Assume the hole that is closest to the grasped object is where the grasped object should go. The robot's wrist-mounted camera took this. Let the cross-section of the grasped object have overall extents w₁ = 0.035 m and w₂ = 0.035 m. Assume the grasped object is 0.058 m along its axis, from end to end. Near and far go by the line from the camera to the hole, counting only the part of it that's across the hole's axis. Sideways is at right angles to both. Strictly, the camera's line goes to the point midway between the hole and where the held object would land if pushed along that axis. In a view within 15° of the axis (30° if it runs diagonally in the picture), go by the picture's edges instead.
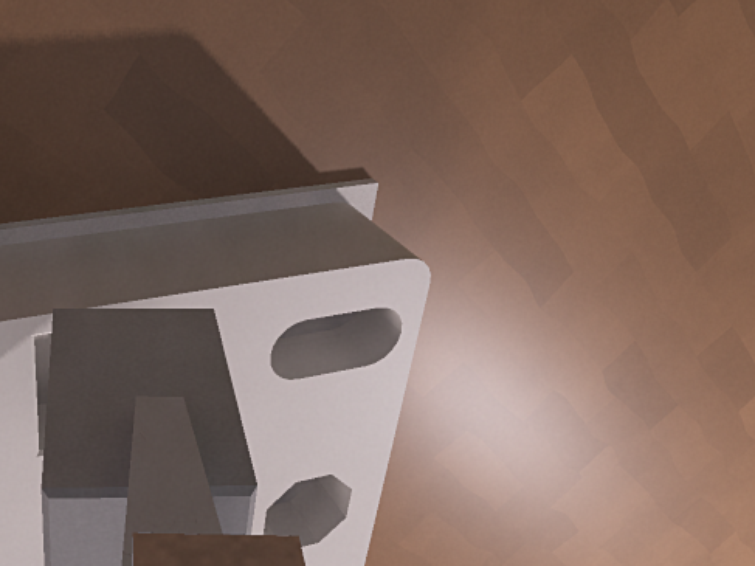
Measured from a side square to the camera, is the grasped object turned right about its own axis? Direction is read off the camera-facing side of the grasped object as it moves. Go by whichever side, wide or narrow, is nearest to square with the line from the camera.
yes

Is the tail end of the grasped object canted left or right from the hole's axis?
left

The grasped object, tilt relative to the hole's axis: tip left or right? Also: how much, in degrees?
14° right

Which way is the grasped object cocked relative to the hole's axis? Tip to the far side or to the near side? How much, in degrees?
7° to the far side

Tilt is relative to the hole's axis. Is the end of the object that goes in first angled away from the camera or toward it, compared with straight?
away

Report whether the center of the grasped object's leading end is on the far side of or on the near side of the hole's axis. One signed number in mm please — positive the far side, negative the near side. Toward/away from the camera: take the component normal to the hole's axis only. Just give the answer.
-12.3

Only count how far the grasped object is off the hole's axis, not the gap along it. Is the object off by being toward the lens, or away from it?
Toward the lens, 12.3 mm.

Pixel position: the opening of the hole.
(106, 385)

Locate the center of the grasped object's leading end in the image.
(131, 371)

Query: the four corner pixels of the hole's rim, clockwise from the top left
(34, 338), (175, 315), (169, 427), (40, 453)

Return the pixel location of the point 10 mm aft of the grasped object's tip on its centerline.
(133, 397)

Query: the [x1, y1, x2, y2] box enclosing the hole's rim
[34, 315, 175, 453]

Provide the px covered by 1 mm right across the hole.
4.0

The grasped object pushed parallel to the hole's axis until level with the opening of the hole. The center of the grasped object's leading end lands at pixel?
(113, 338)

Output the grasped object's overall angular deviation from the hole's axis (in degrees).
16
